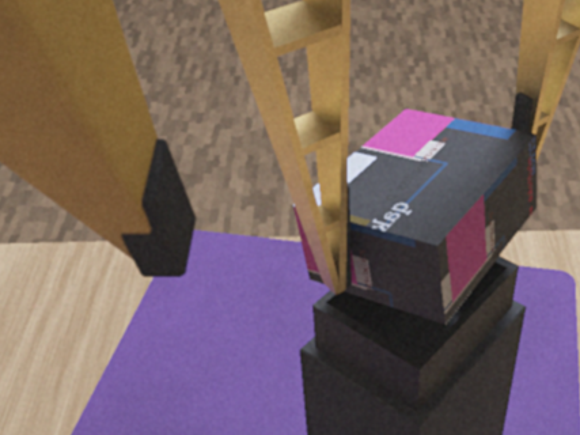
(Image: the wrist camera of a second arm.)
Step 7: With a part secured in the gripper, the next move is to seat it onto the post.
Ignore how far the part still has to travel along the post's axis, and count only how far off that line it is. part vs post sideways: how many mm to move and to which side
2.0 mm, left

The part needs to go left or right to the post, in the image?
Left

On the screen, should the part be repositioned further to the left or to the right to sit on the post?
It should be repositioned further to the left.

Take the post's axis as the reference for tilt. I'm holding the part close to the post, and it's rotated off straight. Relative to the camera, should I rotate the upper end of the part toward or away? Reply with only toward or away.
toward

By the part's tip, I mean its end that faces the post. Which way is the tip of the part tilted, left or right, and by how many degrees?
Right, 8 degrees

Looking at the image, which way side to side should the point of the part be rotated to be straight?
Left

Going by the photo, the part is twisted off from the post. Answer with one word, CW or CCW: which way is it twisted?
CCW

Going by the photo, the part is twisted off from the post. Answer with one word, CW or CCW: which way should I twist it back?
CW

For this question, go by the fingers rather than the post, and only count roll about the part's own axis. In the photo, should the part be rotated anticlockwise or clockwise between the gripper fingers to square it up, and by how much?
It should be rotated 19° clockwise between the fingers.

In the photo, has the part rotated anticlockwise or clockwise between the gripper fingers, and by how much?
It has rotated 19° anticlockwise between the fingers.

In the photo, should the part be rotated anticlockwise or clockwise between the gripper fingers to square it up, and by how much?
It should be rotated 19° clockwise between the fingers.

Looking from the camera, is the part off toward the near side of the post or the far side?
Far side

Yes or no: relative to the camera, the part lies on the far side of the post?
Yes
